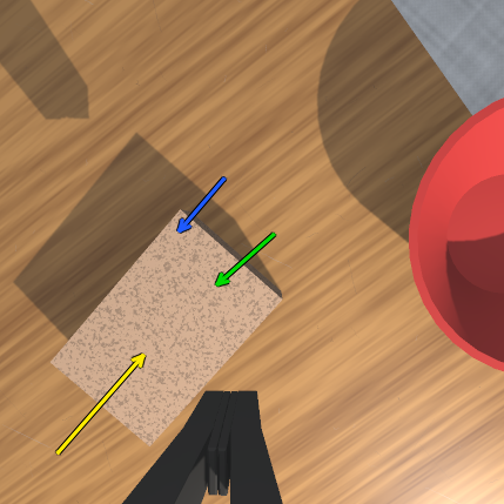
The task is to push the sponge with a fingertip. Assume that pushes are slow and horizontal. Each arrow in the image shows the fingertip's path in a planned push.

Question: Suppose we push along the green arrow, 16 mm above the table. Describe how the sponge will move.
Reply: It slides along with almost no turn.
